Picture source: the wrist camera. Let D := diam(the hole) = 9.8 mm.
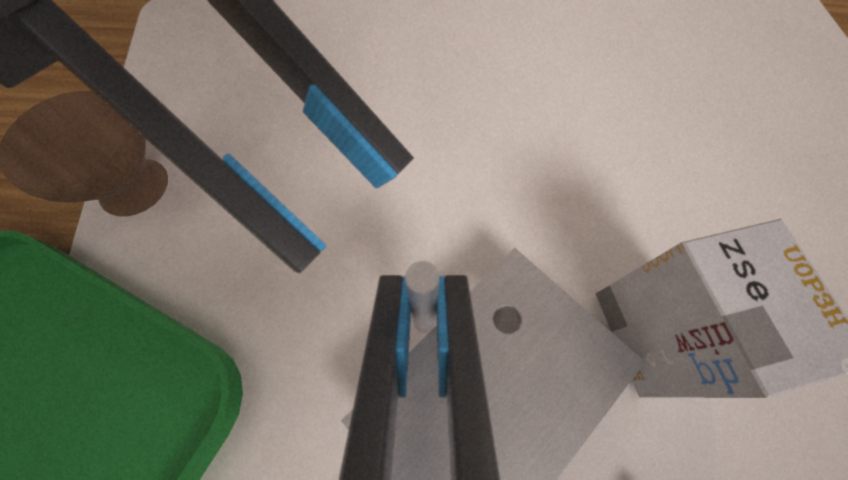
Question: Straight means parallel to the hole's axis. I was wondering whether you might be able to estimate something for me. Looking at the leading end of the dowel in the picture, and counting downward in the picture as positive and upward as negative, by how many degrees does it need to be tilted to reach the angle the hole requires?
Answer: -2°
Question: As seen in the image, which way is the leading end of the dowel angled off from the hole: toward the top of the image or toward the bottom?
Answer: bottom
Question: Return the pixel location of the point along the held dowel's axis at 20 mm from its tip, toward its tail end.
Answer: [423, 306]
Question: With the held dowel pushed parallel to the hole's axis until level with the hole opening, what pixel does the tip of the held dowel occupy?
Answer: [424, 323]
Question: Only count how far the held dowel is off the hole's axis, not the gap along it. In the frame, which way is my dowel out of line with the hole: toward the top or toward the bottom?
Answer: bottom
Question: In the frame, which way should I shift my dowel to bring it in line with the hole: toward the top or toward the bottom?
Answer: top
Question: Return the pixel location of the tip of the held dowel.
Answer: [424, 321]
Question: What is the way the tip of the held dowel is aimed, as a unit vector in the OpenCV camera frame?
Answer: [0.00, 0.43, 0.90]
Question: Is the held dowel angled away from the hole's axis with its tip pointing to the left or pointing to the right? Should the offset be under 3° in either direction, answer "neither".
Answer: neither
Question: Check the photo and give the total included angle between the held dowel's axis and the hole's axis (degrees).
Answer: 2
